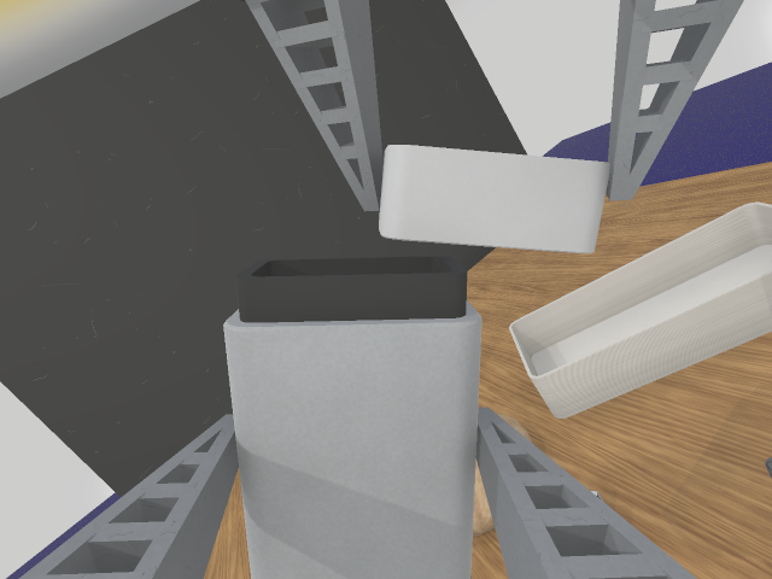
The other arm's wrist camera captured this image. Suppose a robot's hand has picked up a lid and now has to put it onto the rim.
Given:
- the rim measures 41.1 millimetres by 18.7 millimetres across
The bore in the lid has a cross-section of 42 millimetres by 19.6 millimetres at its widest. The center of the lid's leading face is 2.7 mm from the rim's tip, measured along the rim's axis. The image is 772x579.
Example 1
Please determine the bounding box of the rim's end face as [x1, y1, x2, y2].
[231, 255, 470, 278]

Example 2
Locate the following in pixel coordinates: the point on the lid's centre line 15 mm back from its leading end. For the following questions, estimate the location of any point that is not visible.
[488, 171]

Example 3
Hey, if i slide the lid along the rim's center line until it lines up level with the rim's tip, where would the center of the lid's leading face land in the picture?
[478, 251]

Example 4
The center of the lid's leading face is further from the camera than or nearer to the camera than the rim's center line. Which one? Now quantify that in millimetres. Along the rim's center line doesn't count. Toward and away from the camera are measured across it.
Further, 17.6 mm

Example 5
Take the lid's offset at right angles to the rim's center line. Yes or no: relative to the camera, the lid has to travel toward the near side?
Yes

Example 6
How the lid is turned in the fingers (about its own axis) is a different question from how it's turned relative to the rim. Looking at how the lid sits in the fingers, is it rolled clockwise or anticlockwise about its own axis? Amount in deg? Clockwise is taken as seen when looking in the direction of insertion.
Anticlockwise, 22°

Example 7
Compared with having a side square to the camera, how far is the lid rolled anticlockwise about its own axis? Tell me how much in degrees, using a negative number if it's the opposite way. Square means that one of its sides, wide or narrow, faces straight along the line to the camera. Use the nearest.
16

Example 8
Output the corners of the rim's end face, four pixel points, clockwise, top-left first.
[231, 278], [259, 259], [450, 255], [470, 273]

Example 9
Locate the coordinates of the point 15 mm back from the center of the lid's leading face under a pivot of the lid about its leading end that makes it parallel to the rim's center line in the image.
[481, 171]

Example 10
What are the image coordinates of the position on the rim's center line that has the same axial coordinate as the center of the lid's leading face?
[353, 252]

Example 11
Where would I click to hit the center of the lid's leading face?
[478, 239]

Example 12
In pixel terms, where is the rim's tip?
[353, 265]

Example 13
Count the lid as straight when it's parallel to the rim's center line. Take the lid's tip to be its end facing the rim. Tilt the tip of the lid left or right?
Right

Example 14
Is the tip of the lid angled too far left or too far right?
Too far left

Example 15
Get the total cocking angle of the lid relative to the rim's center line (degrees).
5°
